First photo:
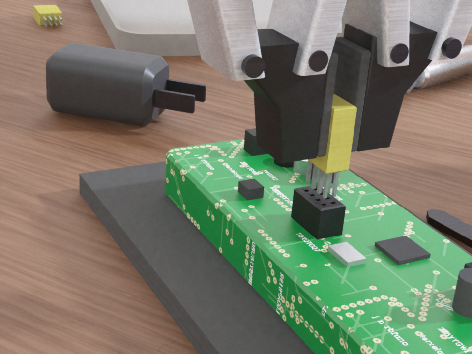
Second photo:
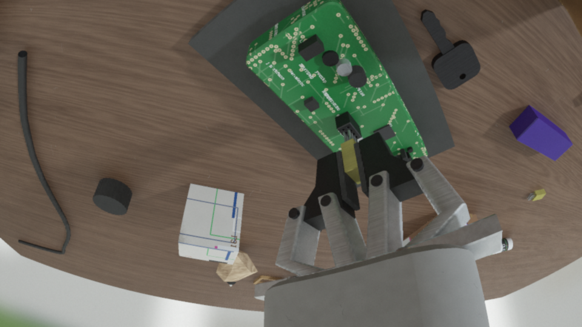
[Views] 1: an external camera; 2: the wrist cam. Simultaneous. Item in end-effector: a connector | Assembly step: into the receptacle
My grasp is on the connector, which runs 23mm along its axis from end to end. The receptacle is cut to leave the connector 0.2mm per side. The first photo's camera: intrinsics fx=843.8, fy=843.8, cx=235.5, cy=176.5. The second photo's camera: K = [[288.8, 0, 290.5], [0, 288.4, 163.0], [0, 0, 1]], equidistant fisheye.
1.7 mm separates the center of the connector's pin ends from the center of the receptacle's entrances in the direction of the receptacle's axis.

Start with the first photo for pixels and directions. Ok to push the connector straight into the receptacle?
Yes. It's lined up and straight, so slide it straight in.
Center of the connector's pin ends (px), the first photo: (320, 189)
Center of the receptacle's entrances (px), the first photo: (319, 196)
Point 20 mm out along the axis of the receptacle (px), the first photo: (329, 117)
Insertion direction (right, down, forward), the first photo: [-0.07, 0.90, 0.42]
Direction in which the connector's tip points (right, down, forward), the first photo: [-0.07, 0.90, 0.42]
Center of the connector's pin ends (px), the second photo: (350, 136)
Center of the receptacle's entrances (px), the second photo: (349, 133)
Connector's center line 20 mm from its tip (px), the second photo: (356, 171)
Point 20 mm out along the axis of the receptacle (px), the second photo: (356, 168)
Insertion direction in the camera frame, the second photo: [0.00, -0.78, 0.63]
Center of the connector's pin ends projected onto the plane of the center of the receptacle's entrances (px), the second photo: (349, 133)
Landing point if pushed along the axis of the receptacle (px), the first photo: (319, 196)
